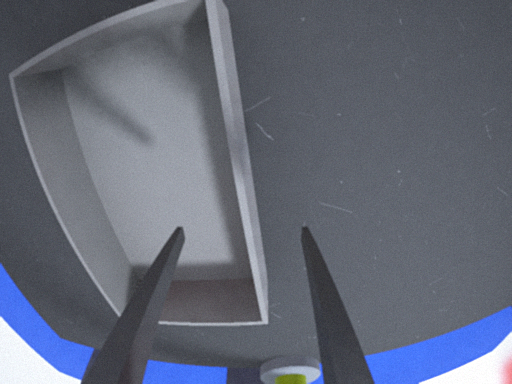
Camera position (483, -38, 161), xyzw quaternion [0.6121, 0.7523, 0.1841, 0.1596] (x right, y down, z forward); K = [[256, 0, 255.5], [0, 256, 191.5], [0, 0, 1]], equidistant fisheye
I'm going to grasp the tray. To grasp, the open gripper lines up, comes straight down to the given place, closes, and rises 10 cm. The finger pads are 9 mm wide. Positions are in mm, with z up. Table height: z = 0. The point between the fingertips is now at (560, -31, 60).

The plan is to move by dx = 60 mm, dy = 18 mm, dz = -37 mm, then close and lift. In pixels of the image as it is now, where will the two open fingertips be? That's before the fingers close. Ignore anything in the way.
(216, 268) and (294, 268)

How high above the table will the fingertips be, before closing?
24 mm

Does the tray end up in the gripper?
Yes

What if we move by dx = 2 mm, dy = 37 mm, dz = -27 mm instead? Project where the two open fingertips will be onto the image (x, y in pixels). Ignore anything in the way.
(255, 219) and (350, 217)

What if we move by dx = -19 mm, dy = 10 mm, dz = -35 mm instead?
(217, 174) and (317, 173)
